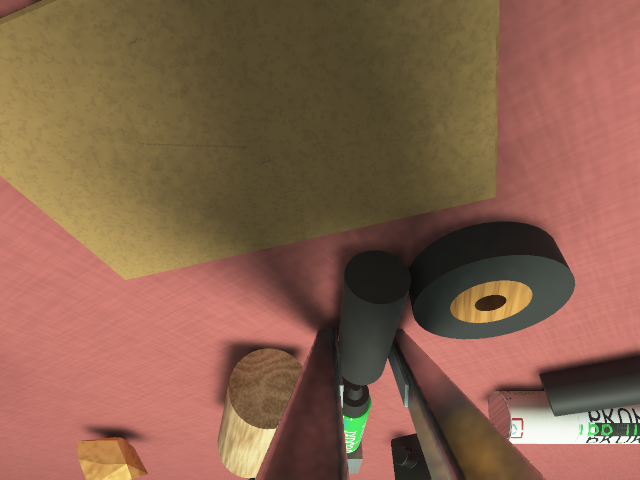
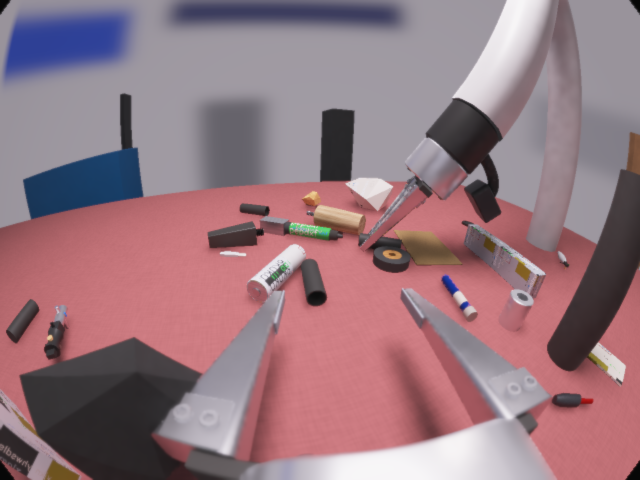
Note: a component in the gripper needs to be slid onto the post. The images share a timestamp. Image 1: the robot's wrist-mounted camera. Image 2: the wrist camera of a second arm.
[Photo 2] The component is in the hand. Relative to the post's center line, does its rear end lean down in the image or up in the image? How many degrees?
0°
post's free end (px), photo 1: (355, 385)
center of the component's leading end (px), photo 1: (360, 361)
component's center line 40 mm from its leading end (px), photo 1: (373, 296)
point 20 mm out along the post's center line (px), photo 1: (359, 363)
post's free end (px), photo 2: (342, 236)
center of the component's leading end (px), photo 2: (359, 239)
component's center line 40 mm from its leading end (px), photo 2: (393, 245)
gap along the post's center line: 20.7 mm
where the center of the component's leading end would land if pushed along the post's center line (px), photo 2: (342, 236)
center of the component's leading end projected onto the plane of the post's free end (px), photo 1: (355, 385)
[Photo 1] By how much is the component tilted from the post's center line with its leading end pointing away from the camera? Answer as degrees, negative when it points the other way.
0
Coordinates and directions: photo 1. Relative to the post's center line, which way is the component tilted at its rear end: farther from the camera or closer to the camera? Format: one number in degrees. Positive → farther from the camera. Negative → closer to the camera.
0
